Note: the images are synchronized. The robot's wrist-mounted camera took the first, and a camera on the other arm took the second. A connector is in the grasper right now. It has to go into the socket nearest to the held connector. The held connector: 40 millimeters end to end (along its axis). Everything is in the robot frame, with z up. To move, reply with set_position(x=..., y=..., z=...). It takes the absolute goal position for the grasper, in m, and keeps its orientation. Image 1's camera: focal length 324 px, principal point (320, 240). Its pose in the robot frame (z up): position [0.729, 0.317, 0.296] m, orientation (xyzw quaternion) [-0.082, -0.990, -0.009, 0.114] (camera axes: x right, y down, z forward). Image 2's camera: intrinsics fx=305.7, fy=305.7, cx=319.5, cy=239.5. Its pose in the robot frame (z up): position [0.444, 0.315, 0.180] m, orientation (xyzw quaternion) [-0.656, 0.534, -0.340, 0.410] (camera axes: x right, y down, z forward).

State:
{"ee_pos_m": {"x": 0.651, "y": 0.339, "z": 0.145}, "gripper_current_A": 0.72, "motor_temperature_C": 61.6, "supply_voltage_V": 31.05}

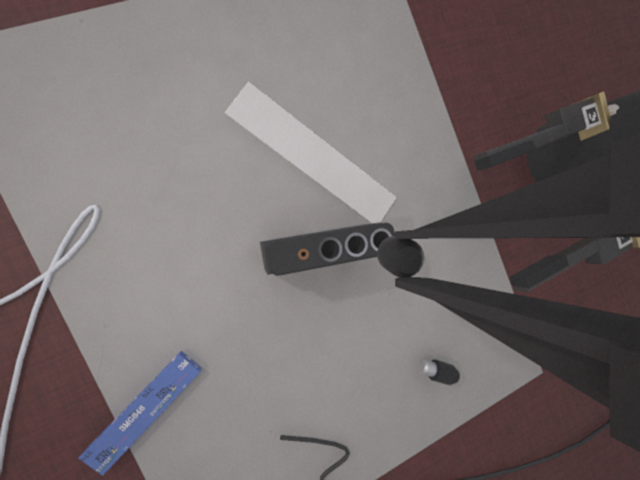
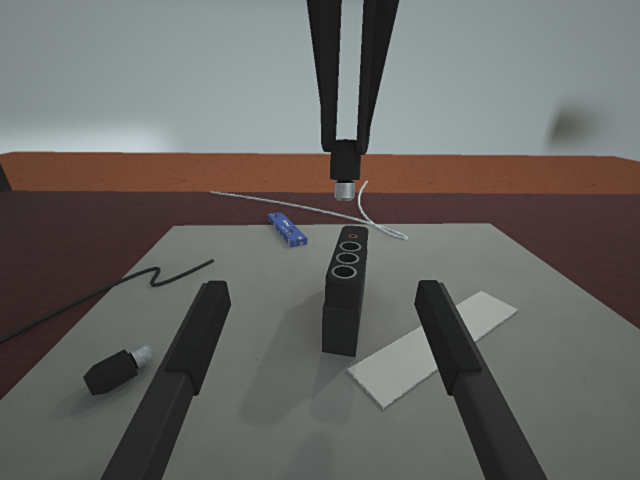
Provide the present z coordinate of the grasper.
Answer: 0.145

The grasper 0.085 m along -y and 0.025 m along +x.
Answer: set_position(x=0.676, y=0.254, z=0.145)
